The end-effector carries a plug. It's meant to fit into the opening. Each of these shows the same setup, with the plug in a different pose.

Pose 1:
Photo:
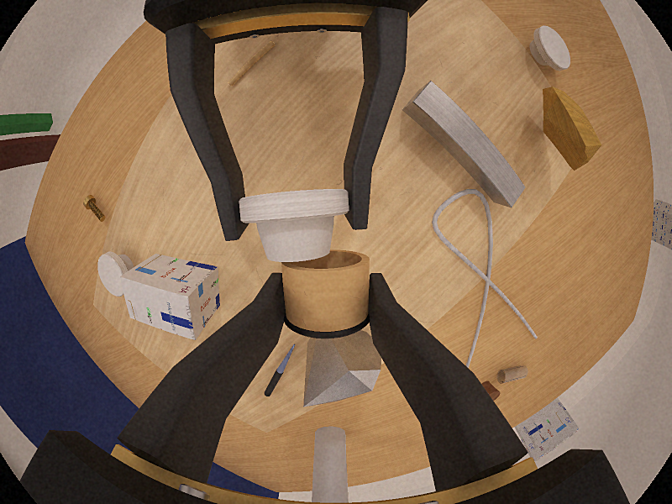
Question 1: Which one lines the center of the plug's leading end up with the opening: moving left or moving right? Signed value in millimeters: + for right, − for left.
+12.3

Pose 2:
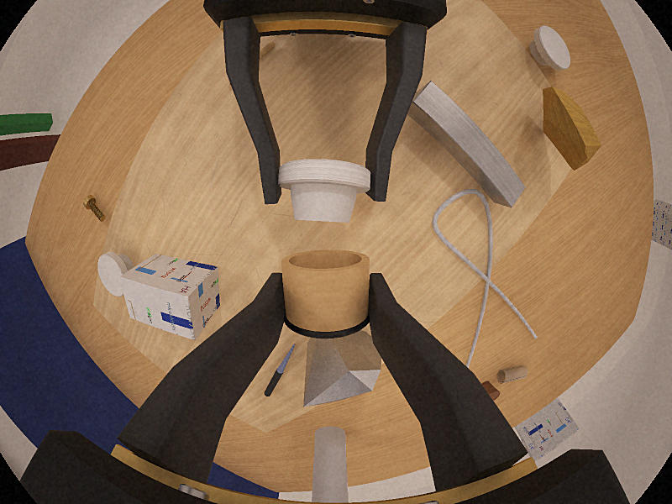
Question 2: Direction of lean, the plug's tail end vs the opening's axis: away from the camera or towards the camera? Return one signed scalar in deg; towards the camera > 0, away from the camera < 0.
-4
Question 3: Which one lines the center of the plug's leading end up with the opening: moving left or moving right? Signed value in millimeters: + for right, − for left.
+1.1

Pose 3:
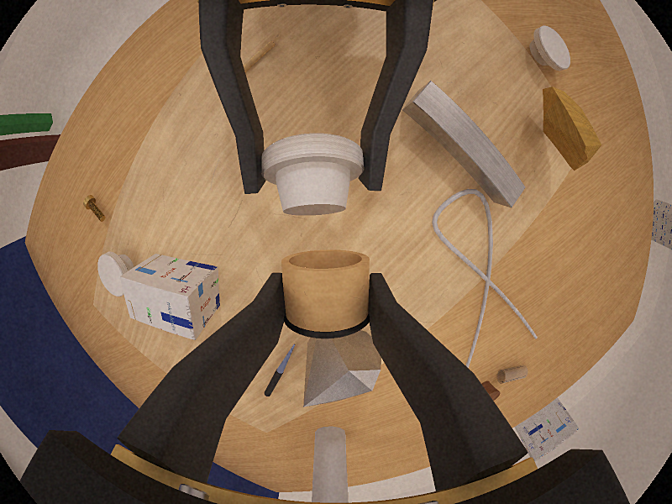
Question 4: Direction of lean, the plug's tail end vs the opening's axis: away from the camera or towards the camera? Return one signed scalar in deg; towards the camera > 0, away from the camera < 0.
-12
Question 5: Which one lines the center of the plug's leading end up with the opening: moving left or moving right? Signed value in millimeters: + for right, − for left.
+4.3

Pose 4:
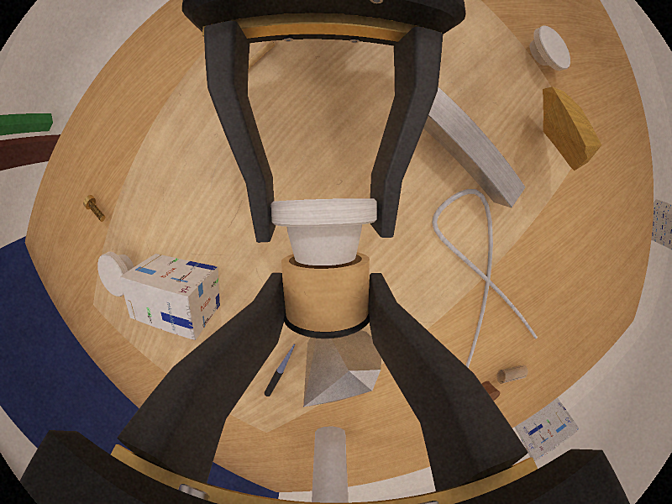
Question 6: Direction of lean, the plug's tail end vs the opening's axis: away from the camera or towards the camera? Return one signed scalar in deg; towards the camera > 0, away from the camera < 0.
0
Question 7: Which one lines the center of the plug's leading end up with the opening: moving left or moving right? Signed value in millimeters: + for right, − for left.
0.0

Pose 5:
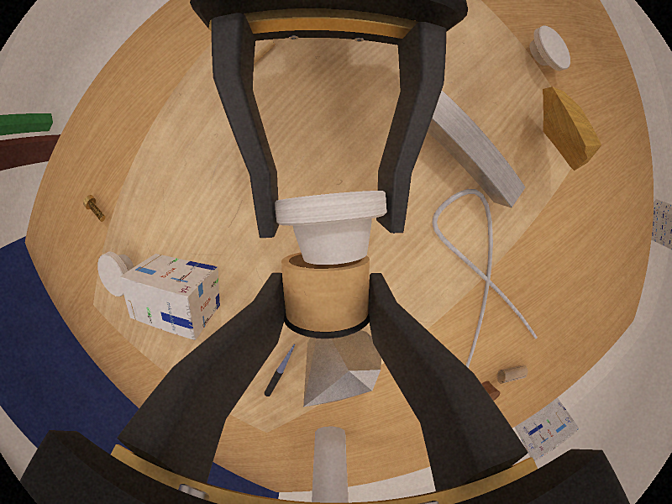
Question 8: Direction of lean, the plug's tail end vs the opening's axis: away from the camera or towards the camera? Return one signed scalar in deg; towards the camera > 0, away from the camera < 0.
0
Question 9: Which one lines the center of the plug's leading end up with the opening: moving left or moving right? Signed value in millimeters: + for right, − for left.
-4.6
